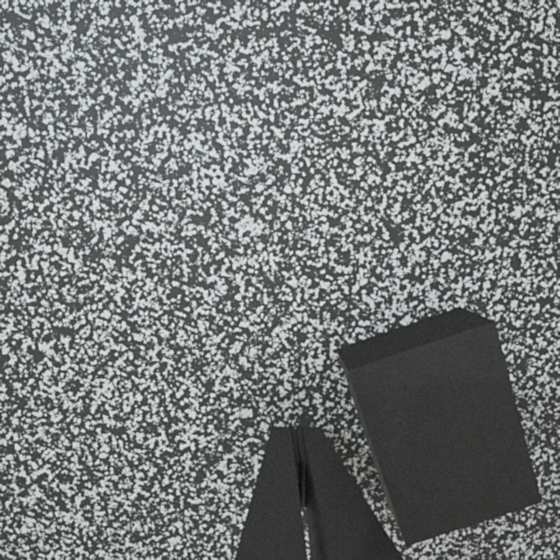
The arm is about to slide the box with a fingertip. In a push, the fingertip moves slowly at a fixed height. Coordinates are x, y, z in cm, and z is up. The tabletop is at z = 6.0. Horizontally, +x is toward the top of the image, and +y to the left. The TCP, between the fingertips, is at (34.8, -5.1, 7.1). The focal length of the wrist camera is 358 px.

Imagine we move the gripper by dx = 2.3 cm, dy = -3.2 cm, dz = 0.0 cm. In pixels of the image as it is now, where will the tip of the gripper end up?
(383, 385)

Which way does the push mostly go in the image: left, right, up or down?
right

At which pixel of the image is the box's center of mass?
(434, 422)

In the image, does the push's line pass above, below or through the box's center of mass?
Above it

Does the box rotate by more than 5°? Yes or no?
Yes

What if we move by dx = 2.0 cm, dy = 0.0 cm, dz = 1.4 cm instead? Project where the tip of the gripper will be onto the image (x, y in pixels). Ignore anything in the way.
(298, 414)
